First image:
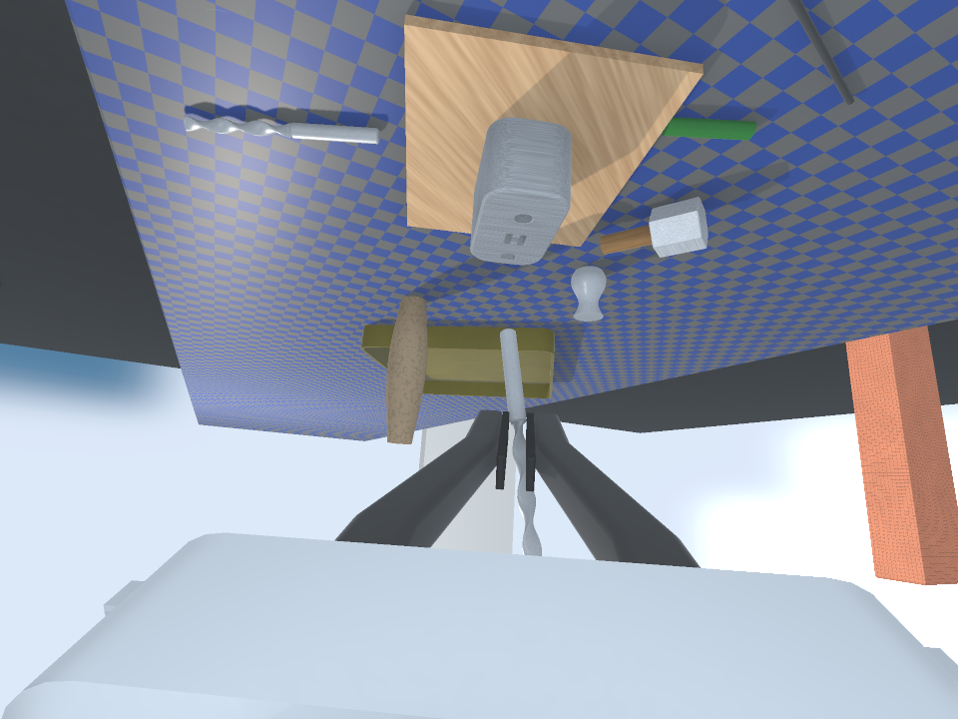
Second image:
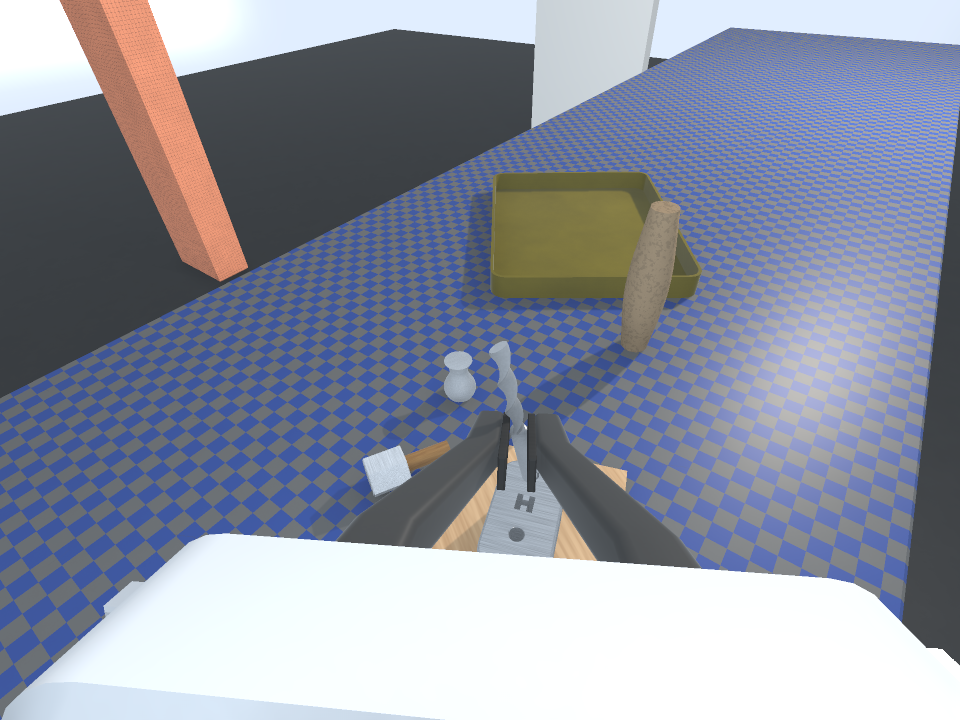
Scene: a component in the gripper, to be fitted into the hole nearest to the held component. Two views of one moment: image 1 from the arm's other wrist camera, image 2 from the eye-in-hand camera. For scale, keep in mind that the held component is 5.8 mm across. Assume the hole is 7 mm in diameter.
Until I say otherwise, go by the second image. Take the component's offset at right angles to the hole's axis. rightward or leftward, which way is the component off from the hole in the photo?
rightward
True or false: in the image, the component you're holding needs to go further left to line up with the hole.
True
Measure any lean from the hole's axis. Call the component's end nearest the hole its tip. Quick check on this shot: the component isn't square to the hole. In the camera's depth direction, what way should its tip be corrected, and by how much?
Toward the camera, 9.8°
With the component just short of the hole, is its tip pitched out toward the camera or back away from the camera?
Back away from the camera
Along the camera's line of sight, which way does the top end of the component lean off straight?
Toward the camera
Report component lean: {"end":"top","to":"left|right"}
{"end":"top","to":"left"}
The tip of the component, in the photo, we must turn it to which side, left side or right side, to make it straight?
left
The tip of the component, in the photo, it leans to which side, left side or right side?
right
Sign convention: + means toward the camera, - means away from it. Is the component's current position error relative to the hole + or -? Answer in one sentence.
The error is +.
